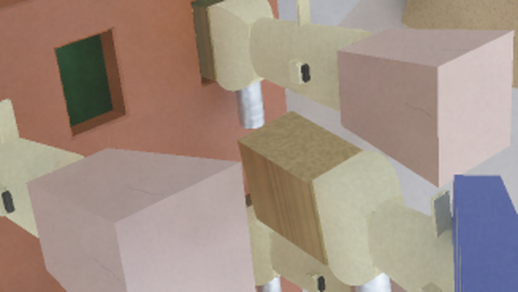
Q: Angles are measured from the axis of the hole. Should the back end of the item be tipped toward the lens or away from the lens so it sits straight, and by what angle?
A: Away from the lens, 5°
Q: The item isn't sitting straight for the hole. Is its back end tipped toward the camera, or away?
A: Toward
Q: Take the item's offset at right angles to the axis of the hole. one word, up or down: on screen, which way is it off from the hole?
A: down
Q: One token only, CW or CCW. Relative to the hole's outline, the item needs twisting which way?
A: CW
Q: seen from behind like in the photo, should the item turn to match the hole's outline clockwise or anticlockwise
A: clockwise
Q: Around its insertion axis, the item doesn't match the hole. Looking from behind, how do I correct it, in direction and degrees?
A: Clockwise by 10°
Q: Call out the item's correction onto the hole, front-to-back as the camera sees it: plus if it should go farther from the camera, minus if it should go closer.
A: +3 mm
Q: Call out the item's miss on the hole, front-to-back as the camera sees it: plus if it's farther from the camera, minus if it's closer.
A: -3 mm
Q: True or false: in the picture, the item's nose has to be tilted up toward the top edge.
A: False
